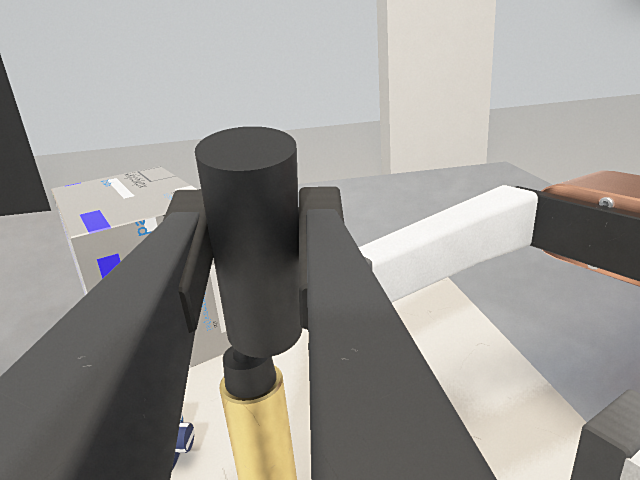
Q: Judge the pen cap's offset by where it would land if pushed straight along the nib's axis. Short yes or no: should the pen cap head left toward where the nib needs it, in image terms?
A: Yes

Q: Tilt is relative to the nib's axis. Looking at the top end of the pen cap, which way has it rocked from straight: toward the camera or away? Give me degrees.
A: Toward the camera, 14.1°

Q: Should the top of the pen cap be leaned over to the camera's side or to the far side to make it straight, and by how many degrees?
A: To the far side, 14.1 degrees.

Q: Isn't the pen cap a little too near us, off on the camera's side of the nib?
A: Yes
